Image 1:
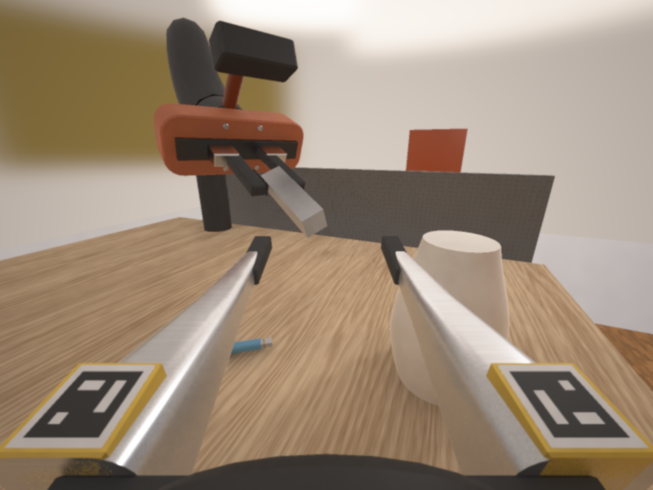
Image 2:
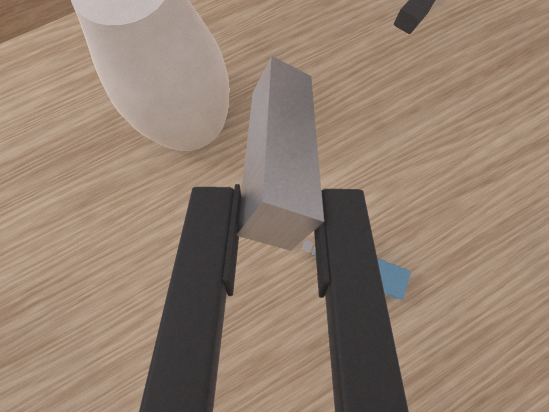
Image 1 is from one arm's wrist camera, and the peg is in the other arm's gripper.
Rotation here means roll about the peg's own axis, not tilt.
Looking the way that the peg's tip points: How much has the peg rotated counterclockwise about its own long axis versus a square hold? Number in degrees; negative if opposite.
-27
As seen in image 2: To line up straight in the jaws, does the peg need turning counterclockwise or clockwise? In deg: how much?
counterclockwise, 27°
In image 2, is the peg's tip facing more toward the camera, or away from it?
away
